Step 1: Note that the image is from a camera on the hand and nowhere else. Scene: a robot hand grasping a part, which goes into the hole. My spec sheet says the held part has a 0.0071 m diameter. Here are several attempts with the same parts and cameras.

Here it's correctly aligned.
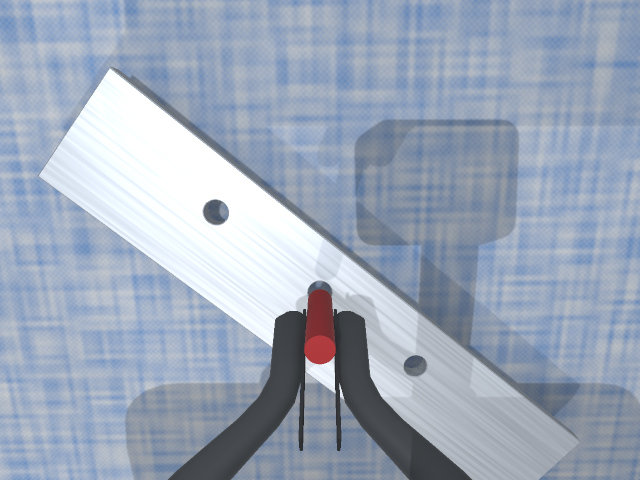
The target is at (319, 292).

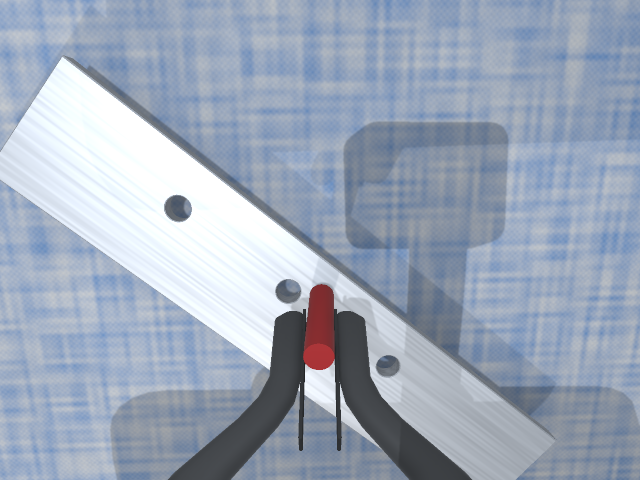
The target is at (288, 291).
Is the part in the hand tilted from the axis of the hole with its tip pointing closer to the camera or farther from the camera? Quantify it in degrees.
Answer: Closer, 7°
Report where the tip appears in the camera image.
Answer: (321, 295)

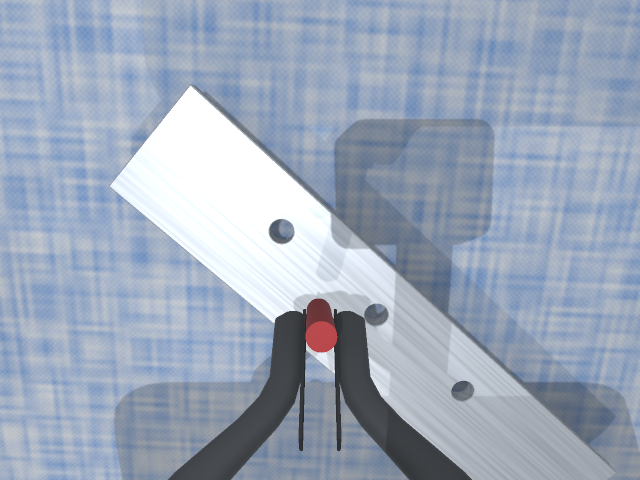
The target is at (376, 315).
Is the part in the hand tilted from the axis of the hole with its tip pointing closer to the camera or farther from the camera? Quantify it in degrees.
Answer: Farther, 11°
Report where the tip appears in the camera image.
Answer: (318, 310)

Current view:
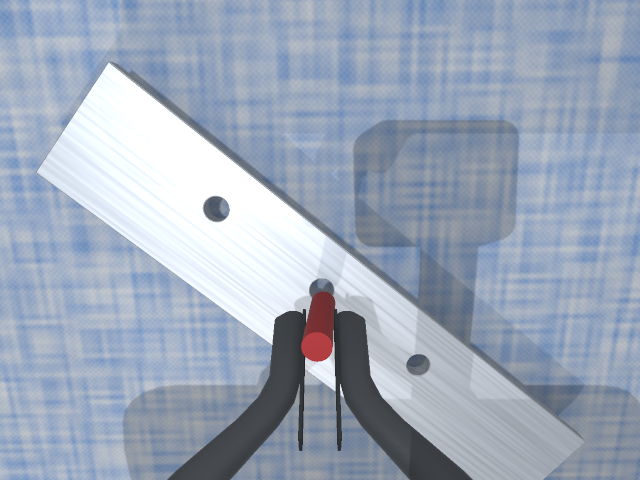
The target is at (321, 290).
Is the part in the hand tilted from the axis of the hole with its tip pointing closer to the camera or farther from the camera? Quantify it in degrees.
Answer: Farther, 3°
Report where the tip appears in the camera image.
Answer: (323, 302)

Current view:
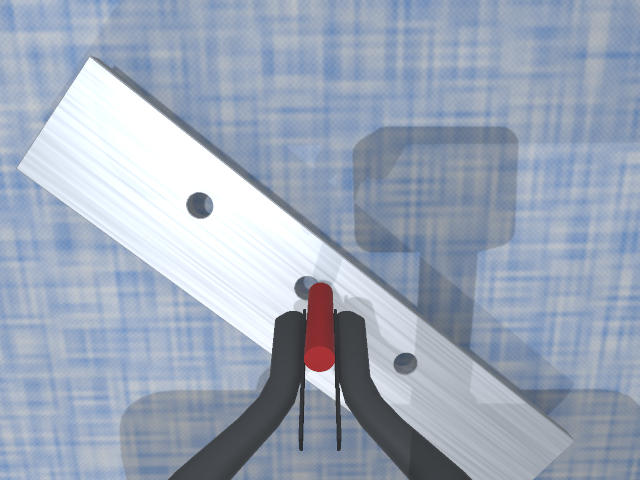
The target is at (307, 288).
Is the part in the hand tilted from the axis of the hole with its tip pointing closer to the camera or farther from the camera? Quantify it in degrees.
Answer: Closer, 10°
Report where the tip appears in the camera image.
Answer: (320, 293)

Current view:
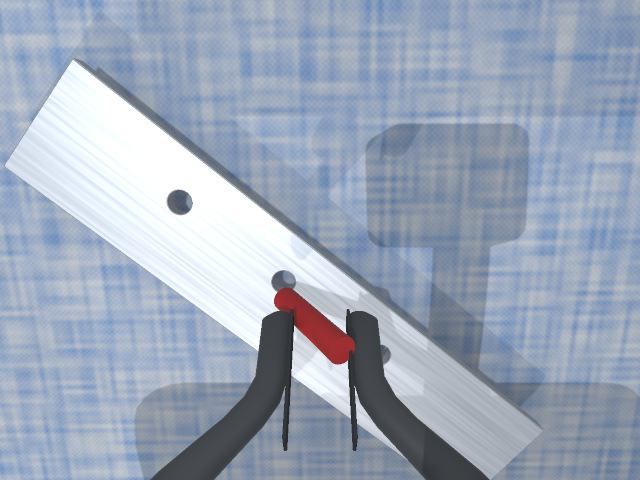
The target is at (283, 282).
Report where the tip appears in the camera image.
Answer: (285, 298)

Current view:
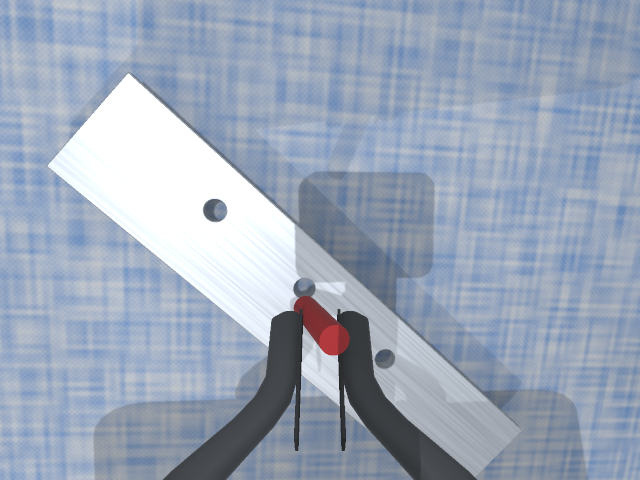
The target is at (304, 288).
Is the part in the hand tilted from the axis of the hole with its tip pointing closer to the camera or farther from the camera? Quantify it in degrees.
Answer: Farther, 3°
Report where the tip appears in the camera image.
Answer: (305, 307)
